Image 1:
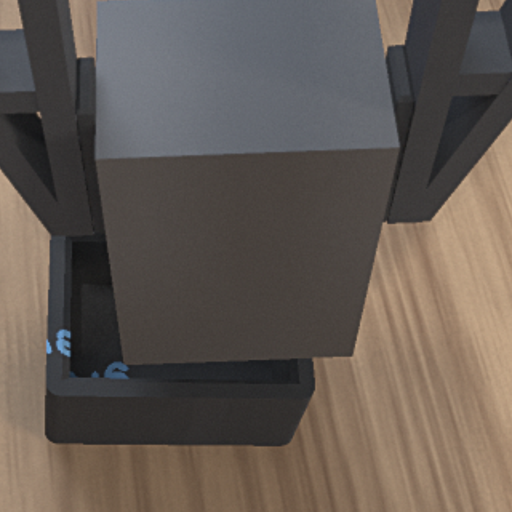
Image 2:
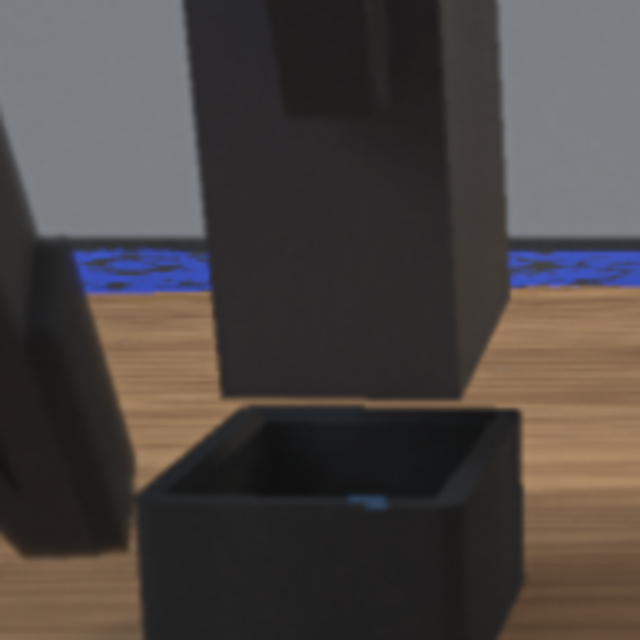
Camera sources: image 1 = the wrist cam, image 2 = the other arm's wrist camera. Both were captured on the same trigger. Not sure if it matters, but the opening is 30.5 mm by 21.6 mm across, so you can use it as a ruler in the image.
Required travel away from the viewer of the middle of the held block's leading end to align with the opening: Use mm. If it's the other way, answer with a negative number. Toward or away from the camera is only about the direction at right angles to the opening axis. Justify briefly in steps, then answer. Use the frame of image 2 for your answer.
Image 2: tip at [374, 345], opening at [341, 450]
Image 1: tip at [233, 290], opening at [179, 305]
Let g be the gap along the axis, d the offset away from image 2's camera, and s the offset to the right in image 2
s ≈ 3.3 mm
In image 2 it looks 9.4 mm out along the axis: 0.97 g + 0.23 d = 9.4
In image 1 it looks 6.8 mm across the axis (right is positive): 0.91 d + 0.42 s = 6.8
Solving: g = 8.3 mm, d = 5.9 mm
Answer: -5.9
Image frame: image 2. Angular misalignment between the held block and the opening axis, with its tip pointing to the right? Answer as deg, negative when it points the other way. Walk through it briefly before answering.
Tip at [374, 345]
10 mm back along its center line: [367, 239]
If it were straight, that would be at [370, 236]
The difference has a component of 3.4 px to the left
At about 11.17 px/mm, that's 3.4 / 11.17 = 0.3 mm
Its tail end leans asin(0.3 / 10) = 2° that way, so its tip points to the right
Answer: +2
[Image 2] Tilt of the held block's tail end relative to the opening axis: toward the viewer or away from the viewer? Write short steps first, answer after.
Tip at [374, 345]
10 mm back along its center line: [367, 239]
If it were straight, that would be at [370, 236]
The difference has a component of 1.9 px toward the viewer
At about 1.57 px/mm, that's 1.9 / 1.57 = 1.2 mm
Its tail end leans asin(1.2 / 10) = 7° that way, so its tip points away from the viewer
Answer: Toward
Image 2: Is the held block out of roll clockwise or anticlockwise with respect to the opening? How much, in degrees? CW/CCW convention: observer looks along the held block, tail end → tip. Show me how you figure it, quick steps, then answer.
Across its tip, its midline runs from [263, 345] to [487, 346]
Matched to the opening, that would run from [263, 345] to [487, 346]
So it's rolled about 0°
Answer: 0 deg
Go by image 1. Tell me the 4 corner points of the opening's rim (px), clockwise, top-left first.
[72, 237], [280, 243], [292, 377], [69, 374]
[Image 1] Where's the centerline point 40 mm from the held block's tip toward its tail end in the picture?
[239, 108]
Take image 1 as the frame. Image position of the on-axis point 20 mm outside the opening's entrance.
[195, 231]
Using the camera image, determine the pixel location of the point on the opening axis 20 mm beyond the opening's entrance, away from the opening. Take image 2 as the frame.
[332, 227]
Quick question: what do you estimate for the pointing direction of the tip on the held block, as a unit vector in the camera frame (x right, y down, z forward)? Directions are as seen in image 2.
[0.04, 0.93, 0.37]
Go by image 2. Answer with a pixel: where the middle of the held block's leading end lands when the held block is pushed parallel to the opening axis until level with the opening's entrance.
[377, 434]
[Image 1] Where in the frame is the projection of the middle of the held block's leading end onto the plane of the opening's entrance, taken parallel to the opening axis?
[225, 319]
